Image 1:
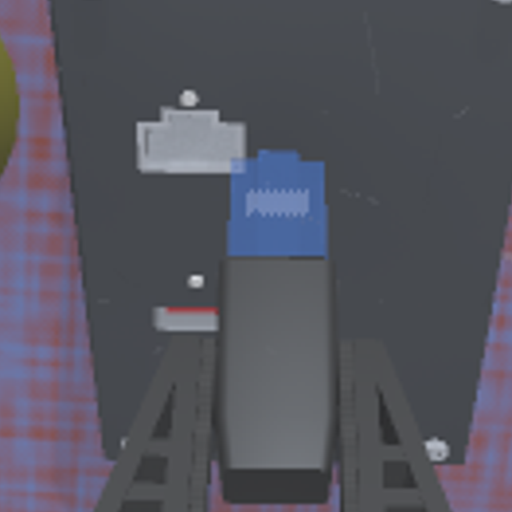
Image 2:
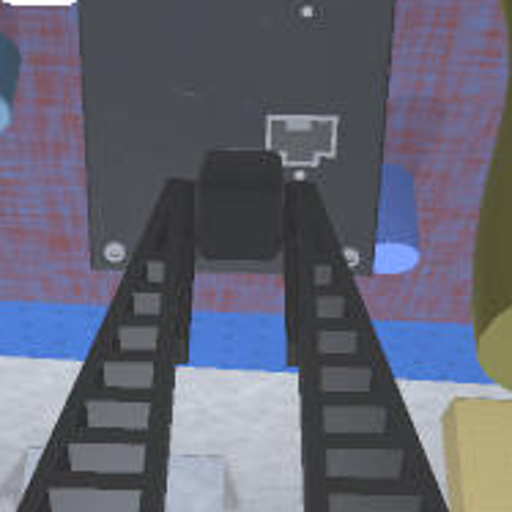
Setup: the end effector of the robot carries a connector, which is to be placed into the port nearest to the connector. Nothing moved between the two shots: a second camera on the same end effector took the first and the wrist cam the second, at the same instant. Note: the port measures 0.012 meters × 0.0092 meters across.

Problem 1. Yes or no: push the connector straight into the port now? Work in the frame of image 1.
No. Tilt the connector's tail end 14° towards the camera, pivoting on its tip. Shift the connector 11 mm left and 3 mm away from the camera. Then guide it straight in.
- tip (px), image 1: [277, 173]
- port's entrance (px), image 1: [191, 147]
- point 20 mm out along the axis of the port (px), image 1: [183, 262]
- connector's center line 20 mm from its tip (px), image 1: [276, 317]
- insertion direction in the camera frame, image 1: [0.01, -0.75, 0.66]
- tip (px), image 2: [243, 165]
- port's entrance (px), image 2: [301, 135]
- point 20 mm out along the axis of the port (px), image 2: [305, 183]
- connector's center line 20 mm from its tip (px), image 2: [241, 191]
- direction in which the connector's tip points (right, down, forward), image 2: [0.02, -0.21, 0.98]
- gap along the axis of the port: 8 mm
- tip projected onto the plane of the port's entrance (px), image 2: [243, 148]
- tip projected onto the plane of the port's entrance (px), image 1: [278, 132]
